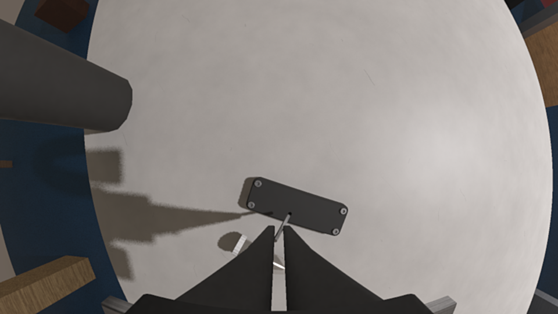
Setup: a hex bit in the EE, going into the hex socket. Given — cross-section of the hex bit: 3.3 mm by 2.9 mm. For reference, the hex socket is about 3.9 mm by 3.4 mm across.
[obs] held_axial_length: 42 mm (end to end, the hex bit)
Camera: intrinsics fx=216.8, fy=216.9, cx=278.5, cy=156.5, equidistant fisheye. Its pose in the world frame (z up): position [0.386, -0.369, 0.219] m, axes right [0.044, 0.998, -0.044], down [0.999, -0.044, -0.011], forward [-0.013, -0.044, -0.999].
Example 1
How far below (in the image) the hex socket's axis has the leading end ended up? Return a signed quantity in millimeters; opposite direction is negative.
-2.0

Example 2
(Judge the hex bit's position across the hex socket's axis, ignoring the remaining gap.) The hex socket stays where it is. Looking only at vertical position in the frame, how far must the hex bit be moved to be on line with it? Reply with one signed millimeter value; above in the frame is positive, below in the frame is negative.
-2.0 mm

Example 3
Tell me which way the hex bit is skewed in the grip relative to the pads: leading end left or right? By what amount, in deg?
15° right

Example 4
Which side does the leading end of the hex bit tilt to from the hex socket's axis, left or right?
Right

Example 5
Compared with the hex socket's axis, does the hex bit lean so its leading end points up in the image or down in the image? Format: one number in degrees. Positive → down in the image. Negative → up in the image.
-10

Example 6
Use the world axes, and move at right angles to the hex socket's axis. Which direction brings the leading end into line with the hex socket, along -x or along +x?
+x

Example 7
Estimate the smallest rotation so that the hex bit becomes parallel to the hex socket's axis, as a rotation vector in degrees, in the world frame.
[-13, -10, 0]

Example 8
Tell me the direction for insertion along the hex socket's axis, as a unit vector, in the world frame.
[0.00, 0.00, -1.00]

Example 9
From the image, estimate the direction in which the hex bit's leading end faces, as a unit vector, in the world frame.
[-0.17, 0.22, -0.96]

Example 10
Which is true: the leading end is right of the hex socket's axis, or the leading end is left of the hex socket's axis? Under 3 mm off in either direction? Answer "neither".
neither

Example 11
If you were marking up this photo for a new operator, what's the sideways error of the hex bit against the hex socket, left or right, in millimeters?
Left, 1.6 mm

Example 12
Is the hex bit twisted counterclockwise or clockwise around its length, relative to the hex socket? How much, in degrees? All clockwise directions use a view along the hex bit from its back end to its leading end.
Can't tell exactly from this view: somewhere between 1° counterclockwise and 70° counterclockwise. I'd look again from closer, or from another side.

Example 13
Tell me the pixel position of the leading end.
(288, 216)

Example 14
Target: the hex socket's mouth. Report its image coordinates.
(289, 213)

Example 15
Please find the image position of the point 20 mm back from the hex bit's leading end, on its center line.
(282, 226)

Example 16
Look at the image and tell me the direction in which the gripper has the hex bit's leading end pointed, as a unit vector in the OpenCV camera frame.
[0.26, -0.17, 0.95]

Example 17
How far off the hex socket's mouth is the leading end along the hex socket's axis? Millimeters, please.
Unclear when looking along the axis: probably 10 to 31 mm. A side view would help.

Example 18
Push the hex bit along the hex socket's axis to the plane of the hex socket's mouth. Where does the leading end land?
(288, 211)
